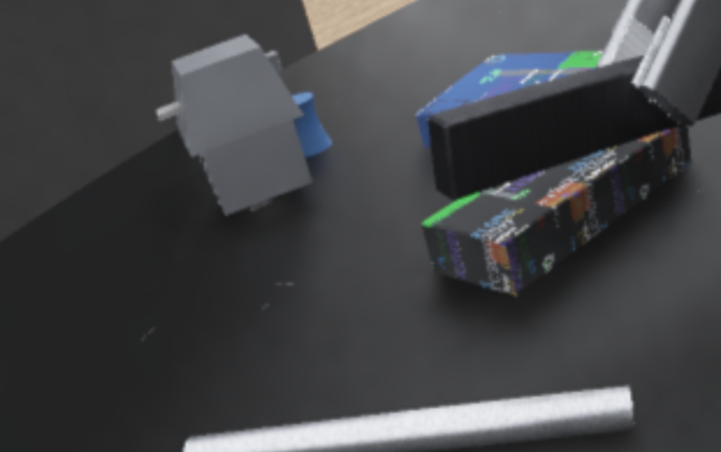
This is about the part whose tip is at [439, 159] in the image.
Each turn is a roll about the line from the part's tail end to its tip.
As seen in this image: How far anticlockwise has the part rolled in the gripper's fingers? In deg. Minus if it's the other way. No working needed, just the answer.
-11
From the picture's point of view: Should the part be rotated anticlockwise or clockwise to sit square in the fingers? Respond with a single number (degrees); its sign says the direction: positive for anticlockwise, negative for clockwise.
11
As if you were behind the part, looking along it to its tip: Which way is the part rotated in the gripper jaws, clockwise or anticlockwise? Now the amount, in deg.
anticlockwise, 11°
